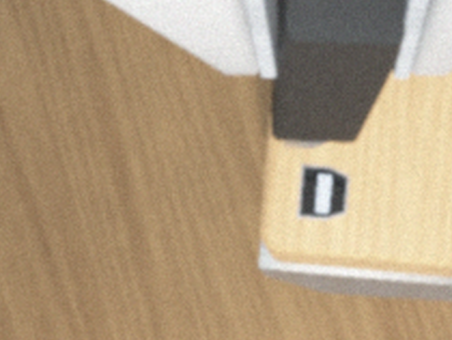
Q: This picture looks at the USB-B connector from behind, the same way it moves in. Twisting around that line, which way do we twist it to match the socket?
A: Clockwise.

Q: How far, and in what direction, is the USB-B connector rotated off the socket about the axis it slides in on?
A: 4 degrees counterclockwise

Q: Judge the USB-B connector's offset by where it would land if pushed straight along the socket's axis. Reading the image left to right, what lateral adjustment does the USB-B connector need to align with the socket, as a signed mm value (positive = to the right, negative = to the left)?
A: +2.1 mm

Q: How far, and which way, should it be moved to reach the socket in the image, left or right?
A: 2.1 mm right

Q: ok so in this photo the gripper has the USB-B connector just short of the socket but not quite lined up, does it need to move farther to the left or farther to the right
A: farther to the right

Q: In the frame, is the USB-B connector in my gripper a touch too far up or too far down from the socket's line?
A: up

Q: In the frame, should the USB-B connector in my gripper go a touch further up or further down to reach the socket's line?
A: down

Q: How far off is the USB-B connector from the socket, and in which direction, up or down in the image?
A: 5.8 mm up

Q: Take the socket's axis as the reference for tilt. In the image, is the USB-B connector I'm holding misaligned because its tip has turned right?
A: No
